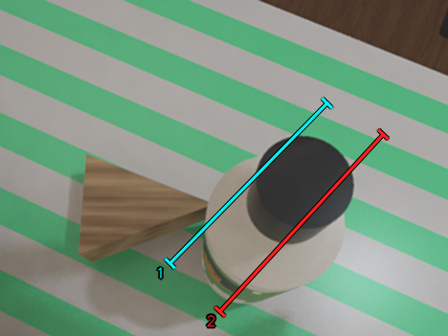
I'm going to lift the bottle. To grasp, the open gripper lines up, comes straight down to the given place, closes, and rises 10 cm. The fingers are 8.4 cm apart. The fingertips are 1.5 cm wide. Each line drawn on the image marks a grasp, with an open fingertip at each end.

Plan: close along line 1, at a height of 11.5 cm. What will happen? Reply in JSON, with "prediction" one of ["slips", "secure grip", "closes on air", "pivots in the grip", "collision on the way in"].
{"prediction": "slips"}
